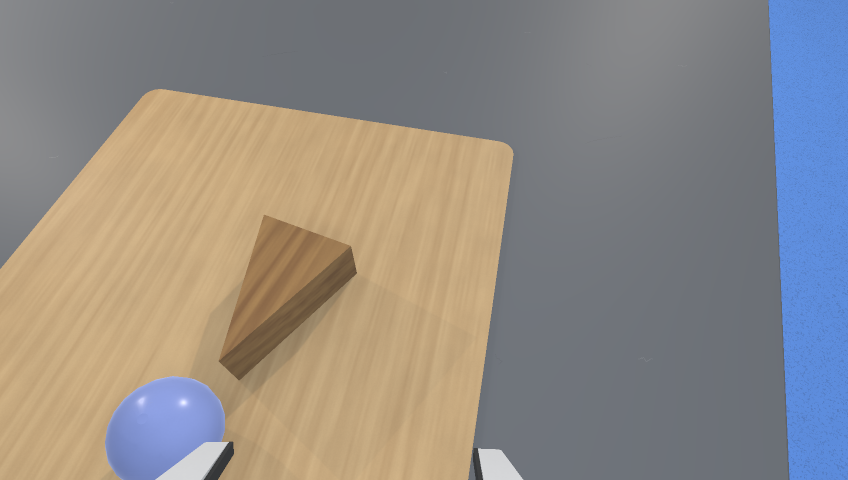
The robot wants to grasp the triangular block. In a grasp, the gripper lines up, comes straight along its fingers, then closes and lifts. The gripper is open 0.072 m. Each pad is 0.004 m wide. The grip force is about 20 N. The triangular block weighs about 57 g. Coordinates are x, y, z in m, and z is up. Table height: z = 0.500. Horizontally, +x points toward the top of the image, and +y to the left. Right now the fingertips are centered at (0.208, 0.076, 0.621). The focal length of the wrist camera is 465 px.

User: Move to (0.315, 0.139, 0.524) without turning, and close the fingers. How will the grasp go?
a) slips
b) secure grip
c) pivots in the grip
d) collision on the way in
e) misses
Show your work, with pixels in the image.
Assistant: Open fingertips: (222, 284) and (342, 287)
Their height above the table: 0.024 m
Way in: clear.
The fingers overlap it by 0.016 m from their tips.
Width at the pads: 0.040 m
Once gripped, the pads press on it about 20° from head-on.
Weight: about 57 g
Center of mass: (287, 282)
The pads can hold that.
Answer: b

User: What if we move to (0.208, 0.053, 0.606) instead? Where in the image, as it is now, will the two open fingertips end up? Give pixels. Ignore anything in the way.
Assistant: (319, 455) and (538, 461)

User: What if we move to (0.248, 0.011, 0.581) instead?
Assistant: (441, 363) and (612, 368)

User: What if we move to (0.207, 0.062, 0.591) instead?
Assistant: (301, 467) and (505, 473)

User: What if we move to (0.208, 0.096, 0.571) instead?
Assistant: (225, 470) and (409, 475)

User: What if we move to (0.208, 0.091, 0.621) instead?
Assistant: (184, 447) and (423, 453)
